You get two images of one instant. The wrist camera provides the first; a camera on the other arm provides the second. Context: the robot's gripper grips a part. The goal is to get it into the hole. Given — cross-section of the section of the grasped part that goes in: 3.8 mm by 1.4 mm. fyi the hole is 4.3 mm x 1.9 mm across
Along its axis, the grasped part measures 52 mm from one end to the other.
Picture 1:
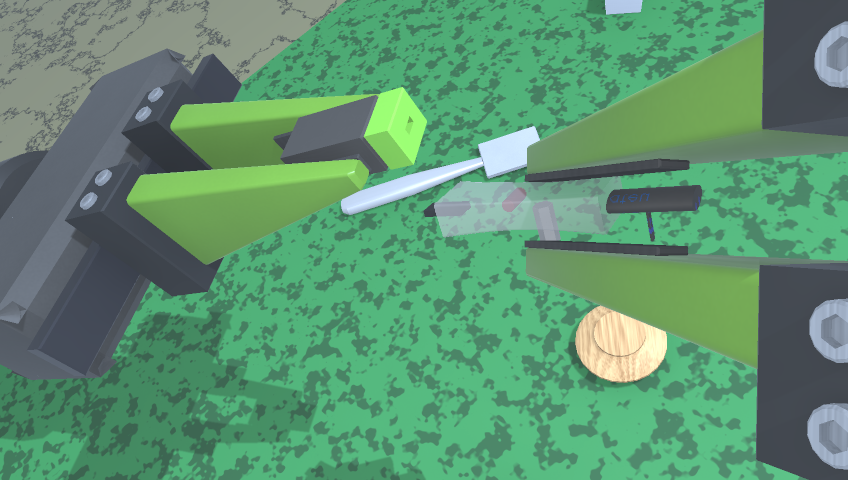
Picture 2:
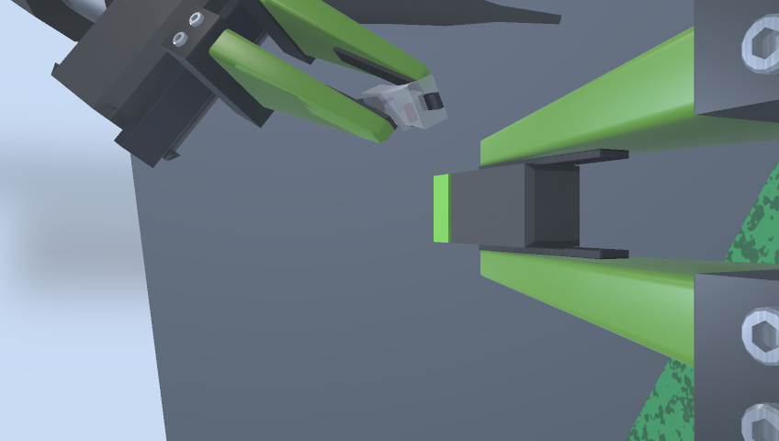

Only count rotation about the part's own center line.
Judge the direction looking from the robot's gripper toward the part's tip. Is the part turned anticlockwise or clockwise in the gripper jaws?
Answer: anticlockwise
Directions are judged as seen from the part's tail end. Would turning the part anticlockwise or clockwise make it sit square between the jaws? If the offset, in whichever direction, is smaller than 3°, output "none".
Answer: clockwise
